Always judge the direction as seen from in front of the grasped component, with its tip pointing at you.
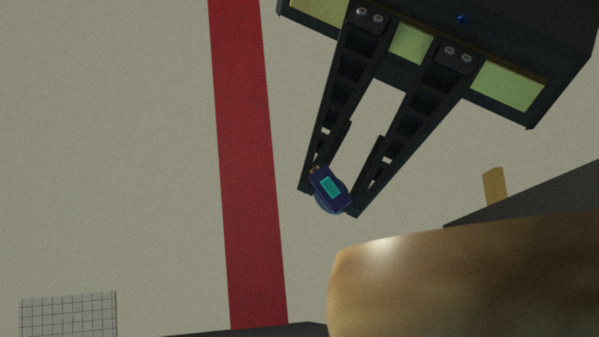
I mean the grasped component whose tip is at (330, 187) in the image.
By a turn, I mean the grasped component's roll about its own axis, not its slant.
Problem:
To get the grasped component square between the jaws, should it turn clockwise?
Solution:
no
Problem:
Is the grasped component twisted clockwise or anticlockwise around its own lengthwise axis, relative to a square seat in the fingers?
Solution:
clockwise
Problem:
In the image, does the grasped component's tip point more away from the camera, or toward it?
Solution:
toward
